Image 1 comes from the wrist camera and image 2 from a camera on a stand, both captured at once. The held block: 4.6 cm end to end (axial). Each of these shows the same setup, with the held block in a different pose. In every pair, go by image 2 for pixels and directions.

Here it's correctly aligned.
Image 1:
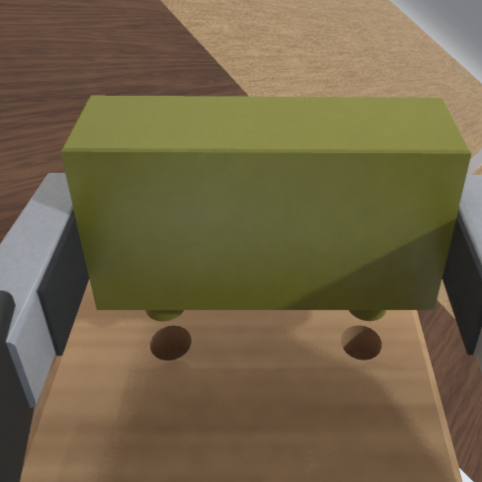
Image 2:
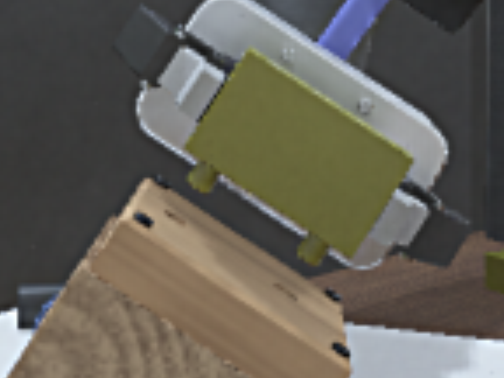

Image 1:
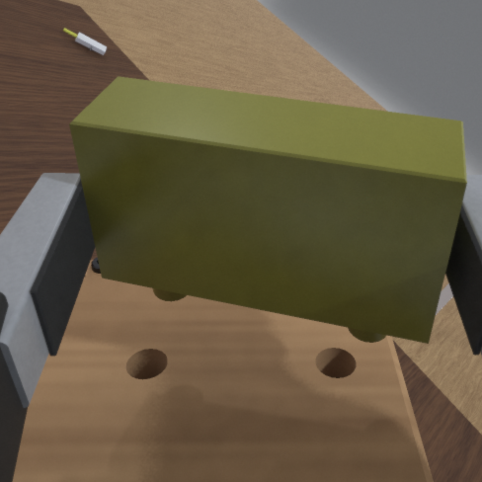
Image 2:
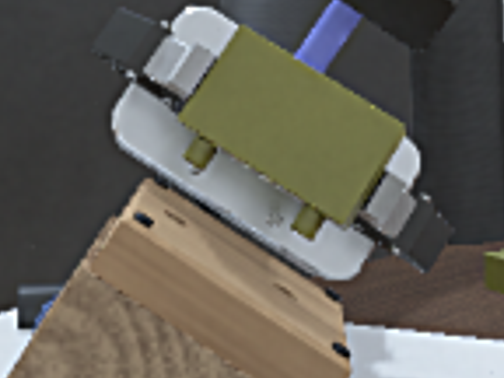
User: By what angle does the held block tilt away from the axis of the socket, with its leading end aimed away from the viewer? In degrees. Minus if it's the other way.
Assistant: -10.6
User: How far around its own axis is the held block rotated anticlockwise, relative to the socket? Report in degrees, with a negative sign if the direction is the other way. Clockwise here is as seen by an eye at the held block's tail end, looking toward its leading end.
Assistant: -14.4
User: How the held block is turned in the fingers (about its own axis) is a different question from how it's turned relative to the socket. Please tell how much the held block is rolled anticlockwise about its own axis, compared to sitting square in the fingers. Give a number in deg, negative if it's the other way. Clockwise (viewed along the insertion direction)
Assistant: -14.0
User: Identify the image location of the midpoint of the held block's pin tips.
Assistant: (246, 199)
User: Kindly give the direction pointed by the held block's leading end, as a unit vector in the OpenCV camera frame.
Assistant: [-0.53, 0.80, -0.30]

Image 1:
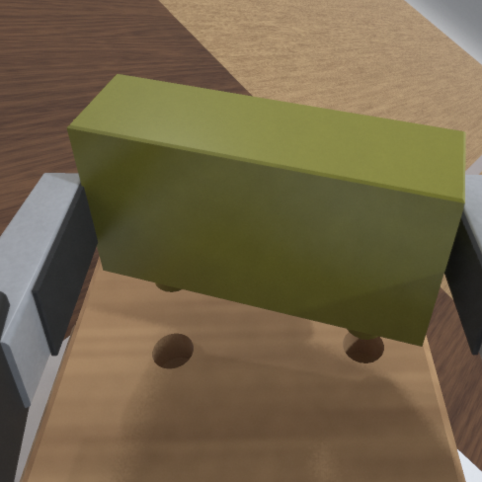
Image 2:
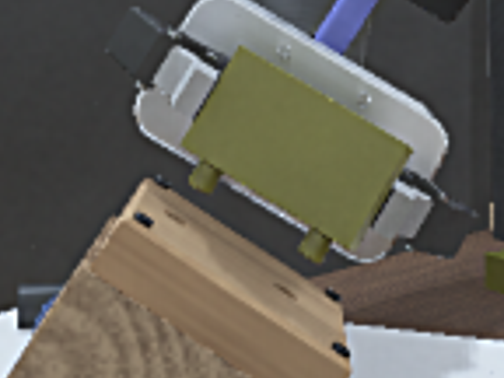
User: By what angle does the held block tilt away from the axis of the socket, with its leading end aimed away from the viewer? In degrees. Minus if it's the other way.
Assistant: -4.4
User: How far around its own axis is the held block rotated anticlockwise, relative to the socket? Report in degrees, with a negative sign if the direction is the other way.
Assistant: -15.6
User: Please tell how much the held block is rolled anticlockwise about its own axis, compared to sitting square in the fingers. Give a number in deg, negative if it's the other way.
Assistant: -15.5
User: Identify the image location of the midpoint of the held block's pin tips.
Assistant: (253, 223)
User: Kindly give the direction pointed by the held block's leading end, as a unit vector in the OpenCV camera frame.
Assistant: [-0.51, 0.84, -0.19]

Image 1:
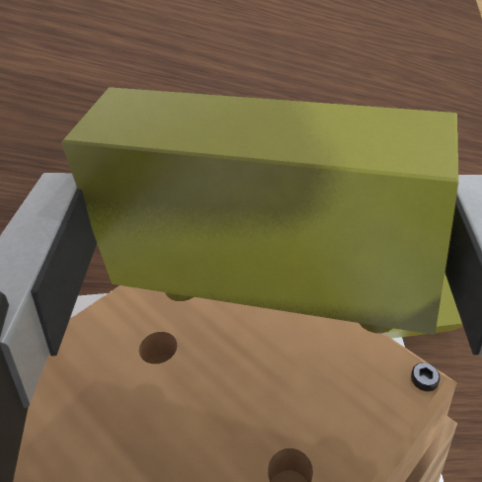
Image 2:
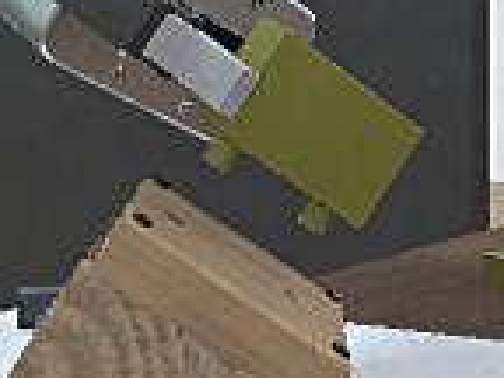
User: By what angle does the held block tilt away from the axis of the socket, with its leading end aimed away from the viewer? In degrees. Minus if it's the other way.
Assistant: -5.7
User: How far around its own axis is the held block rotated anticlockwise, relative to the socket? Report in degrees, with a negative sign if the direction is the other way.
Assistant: 28.8
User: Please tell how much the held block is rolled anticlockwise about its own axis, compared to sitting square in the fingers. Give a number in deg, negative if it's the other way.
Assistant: -14.0
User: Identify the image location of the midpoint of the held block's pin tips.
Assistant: (261, 197)
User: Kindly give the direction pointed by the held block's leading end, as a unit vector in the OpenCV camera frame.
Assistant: [-0.56, 0.80, -0.21]

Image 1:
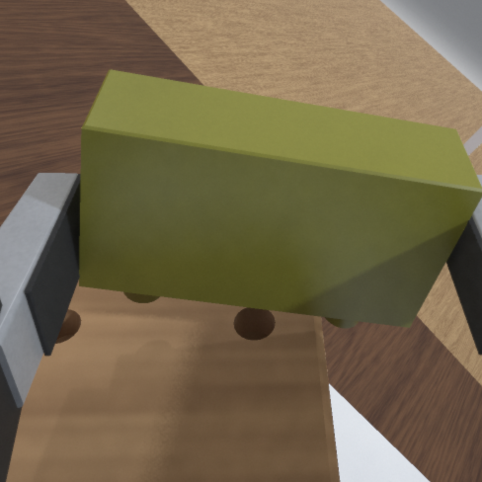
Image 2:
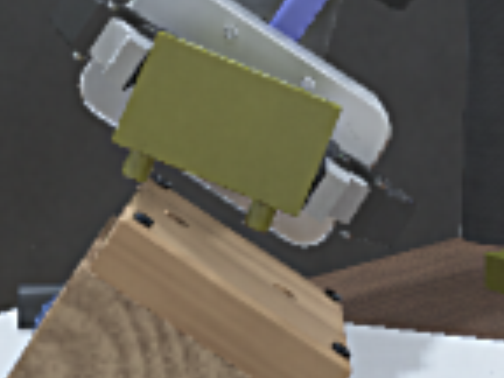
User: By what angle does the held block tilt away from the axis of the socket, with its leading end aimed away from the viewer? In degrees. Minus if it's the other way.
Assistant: -2.3
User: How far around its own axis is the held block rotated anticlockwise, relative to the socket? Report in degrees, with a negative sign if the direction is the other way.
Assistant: -1.1
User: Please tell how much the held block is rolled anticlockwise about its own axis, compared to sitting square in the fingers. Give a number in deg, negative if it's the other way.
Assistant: -0.3
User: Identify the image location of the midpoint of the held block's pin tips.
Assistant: (194, 203)
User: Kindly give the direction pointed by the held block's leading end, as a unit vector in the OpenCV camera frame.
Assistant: [-0.38, 0.91, -0.16]

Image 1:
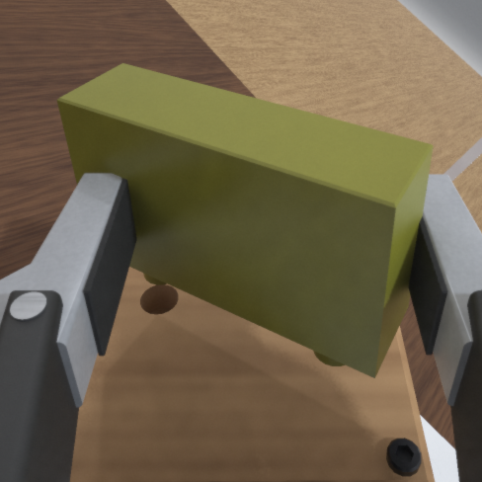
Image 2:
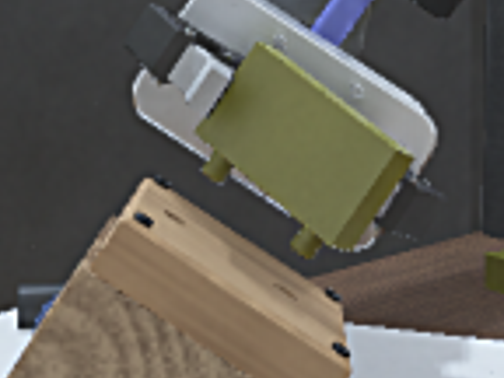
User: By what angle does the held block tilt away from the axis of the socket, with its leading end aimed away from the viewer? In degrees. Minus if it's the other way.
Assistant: 1.7
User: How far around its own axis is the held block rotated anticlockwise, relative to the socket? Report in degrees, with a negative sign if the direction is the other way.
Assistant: -30.0
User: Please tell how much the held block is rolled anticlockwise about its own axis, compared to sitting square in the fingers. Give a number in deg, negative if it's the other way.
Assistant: -30.0
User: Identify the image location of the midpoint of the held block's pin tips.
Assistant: (255, 213)
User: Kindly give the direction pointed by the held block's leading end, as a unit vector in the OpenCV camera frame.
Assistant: [-0.57, 0.81, -0.08]
